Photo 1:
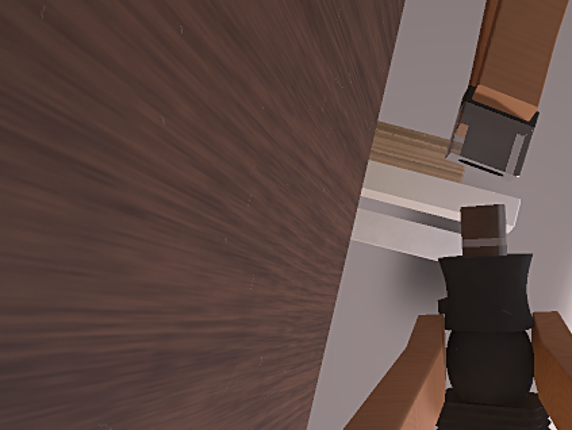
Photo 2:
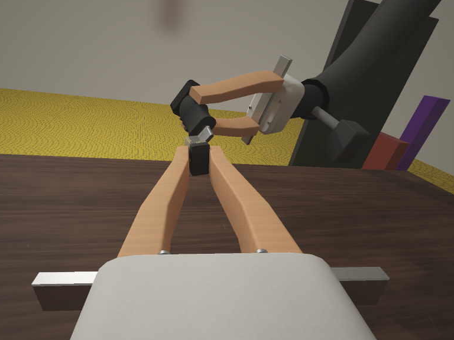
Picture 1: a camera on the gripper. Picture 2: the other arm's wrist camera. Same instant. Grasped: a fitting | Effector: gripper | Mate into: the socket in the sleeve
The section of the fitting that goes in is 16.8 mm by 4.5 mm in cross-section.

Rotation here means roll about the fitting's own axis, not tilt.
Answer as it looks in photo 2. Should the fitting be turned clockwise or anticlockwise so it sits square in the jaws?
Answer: anticlockwise
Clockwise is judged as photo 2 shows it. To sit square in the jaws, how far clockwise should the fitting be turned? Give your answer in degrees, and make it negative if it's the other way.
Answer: -24
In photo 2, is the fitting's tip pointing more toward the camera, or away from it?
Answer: toward
